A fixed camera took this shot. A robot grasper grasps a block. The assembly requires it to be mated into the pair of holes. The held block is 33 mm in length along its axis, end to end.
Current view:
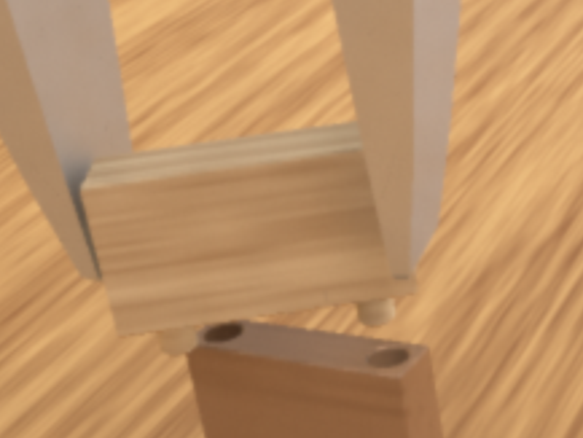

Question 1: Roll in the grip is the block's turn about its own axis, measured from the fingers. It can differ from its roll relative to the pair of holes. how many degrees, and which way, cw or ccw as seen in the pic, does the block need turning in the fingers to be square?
16° cw

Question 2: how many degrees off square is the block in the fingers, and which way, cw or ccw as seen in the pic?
16° ccw

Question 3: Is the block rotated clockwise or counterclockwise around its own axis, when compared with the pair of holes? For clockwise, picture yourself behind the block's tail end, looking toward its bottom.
Counterclockwise

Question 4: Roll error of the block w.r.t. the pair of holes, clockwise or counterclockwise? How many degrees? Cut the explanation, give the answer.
Counterclockwise, 30 degrees

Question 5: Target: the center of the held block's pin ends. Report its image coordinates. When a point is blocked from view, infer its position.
(279, 333)

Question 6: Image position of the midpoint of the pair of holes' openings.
(303, 343)

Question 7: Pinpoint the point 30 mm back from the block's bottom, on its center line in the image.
(243, 167)

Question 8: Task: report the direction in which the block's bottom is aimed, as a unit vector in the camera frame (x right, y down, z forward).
[0.11, 0.91, 0.40]

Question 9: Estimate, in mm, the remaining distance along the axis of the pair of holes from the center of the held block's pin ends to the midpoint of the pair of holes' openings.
2 mm

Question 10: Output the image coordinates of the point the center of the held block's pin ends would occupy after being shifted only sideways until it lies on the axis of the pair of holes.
(300, 331)

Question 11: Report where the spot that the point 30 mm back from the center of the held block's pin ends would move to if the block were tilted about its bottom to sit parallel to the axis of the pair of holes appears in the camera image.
(244, 166)

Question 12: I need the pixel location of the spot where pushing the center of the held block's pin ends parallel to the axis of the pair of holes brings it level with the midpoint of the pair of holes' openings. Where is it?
(281, 346)
